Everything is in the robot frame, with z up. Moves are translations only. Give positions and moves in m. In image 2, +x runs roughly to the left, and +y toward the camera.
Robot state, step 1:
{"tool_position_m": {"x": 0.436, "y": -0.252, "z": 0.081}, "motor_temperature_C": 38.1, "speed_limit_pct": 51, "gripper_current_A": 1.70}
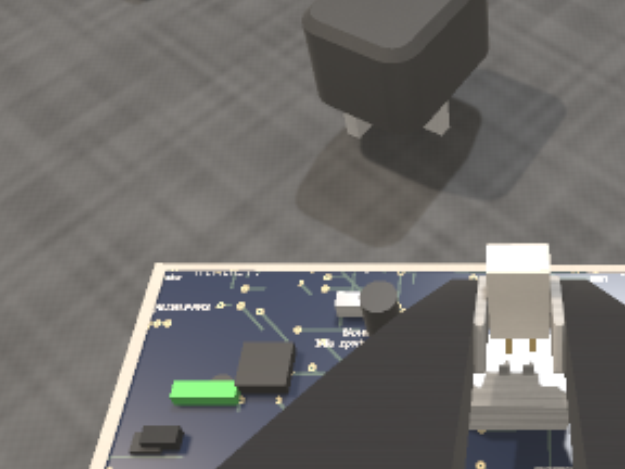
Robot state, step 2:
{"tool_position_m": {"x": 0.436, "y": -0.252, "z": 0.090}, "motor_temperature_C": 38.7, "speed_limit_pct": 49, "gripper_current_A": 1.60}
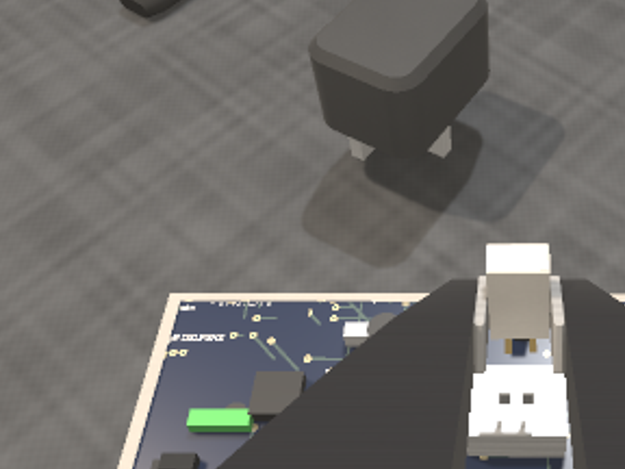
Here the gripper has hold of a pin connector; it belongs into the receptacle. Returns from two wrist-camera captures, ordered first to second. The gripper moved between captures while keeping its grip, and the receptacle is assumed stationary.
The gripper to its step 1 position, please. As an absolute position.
{"x": 0.436, "y": -0.252, "z": 0.081}
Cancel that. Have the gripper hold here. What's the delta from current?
{"x": 0.000, "y": 0.000, "z": 0.000}
